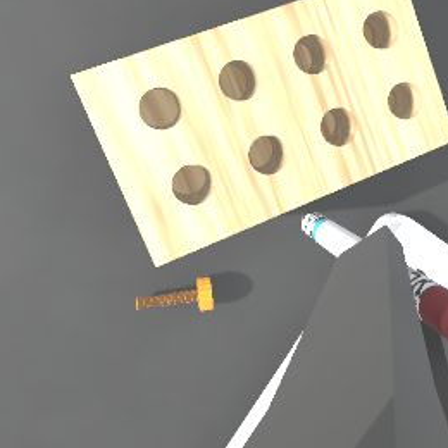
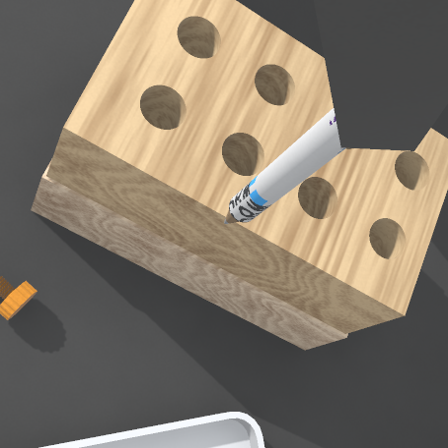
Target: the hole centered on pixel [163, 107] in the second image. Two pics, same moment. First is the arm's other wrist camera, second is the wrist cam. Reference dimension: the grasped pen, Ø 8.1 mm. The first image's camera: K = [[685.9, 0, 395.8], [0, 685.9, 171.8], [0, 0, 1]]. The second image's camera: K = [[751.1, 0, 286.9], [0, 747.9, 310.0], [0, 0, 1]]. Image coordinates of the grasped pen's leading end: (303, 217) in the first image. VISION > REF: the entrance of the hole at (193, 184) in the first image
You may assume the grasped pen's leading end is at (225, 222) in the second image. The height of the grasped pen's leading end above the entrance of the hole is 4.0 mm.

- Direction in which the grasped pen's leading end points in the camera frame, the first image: [-0.36, -0.09, 0.93]
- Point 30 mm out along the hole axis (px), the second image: (193, 59)
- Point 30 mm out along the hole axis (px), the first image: (200, 195)
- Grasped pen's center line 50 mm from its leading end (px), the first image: (343, 244)
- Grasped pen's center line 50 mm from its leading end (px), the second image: (297, 163)
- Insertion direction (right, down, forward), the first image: [-0.35, -0.09, 0.93]
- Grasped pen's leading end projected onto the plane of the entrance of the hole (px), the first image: (300, 215)

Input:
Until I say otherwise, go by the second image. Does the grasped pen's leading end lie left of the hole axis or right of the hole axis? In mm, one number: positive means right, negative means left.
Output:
+19

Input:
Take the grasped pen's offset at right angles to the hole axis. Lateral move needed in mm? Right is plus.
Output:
-19 mm

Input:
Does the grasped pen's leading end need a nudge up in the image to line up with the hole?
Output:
Yes

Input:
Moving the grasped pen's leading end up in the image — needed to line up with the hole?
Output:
Yes
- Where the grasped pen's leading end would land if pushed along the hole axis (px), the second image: (221, 226)
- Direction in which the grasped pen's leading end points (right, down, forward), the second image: [-0.41, 0.17, 0.90]

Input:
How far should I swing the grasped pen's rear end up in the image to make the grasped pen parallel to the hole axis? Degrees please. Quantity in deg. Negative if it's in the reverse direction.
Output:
0
